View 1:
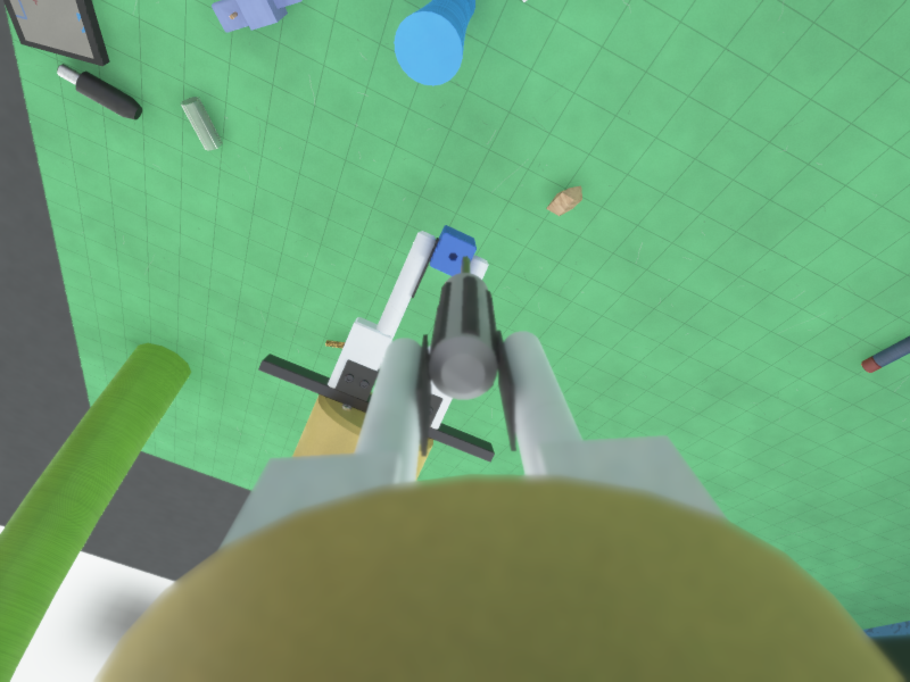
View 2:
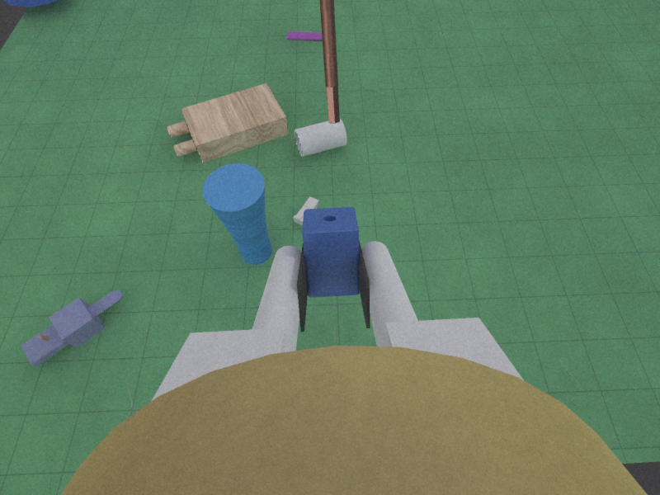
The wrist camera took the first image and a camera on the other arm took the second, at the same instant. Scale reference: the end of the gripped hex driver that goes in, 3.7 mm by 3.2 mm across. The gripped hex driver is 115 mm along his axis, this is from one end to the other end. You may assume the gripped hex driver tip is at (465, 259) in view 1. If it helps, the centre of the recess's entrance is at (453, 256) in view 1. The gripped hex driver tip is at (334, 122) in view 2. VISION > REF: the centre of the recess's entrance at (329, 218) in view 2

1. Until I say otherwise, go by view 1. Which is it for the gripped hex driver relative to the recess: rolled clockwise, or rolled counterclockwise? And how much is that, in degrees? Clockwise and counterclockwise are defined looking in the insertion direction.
Hard to tell from this view: probably between 4° clockwise and 31° counterclockwise. I'd look again from closer, or from another side.
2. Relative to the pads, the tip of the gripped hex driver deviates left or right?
Right
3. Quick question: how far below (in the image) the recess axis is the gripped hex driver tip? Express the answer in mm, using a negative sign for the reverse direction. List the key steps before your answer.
Tip at (465, 259), recess at (453, 256)
Gap along the axis ≈ 28.3 mm
Pushed straight in, it lands at (464, 247)
Its miss has a component of 9.7 px toward the top of the picture
Scale that way ≈ 2.13 px/mm
Offset = 9.7 / 2.13 = 4.6 mm
Final answer: -4.6
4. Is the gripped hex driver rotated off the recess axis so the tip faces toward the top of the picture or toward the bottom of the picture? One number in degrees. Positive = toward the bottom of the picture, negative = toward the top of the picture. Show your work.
Tip at (465, 259)
50 mm back along its center line: (464, 293)
If it were straight, that would be at (469, 291)
The difference has a component of 2.1 px toward the bottom of the picture
At about 2.91 px/mm, that's 2.1 / 2.91 = 0.7 mm
Its back end leans asin(0.7 / 50) = 1° that way, so its tip points toward the top of the picture
Final answer: -1
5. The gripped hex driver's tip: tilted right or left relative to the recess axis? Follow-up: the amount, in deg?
2° right
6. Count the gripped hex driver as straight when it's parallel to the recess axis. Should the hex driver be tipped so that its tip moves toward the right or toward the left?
Its tip should move toward the left.
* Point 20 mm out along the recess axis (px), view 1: (453, 266)
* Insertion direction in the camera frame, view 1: [-0.02, -0.34, 0.94]
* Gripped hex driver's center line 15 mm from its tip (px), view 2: (330, 66)
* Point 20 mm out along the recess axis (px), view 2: (326, 156)
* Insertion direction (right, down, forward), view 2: [0.04, 0.87, 0.49]
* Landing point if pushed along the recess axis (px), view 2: (337, 210)
